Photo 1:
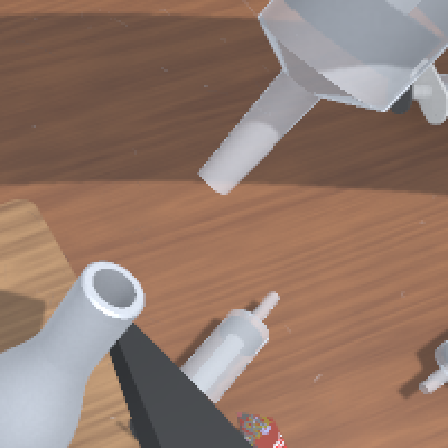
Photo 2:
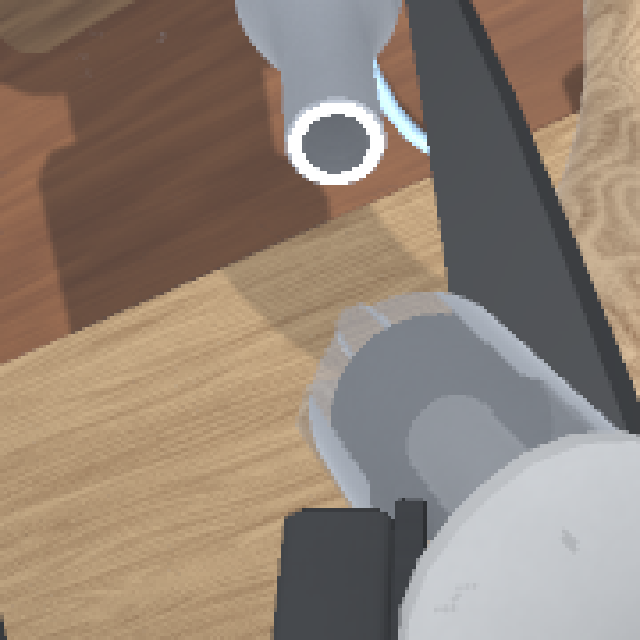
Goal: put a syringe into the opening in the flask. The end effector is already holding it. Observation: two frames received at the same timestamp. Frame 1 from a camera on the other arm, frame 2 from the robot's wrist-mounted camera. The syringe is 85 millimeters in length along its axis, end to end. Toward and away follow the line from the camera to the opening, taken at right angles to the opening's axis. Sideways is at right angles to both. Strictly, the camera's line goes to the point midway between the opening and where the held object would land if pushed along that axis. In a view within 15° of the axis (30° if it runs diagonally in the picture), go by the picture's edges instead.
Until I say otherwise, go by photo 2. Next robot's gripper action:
Tilt the syringe's tail end 12° to the left and 16° away from the viewer, pivoting on its tip. Shift the syringe 3.4 mm toward the viewer. Then guide it straight in.
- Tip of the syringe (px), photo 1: (212, 182)
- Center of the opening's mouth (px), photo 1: (114, 287)
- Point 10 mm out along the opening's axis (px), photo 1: (145, 247)
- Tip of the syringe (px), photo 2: (358, 327)
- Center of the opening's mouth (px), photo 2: (336, 144)
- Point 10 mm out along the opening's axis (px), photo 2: (341, 194)
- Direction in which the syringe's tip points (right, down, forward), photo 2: [-0.31, -0.17, 0.94]
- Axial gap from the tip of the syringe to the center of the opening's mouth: 27.7 mm
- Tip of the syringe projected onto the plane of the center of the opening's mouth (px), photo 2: (340, 172)
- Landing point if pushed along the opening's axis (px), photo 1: (115, 306)
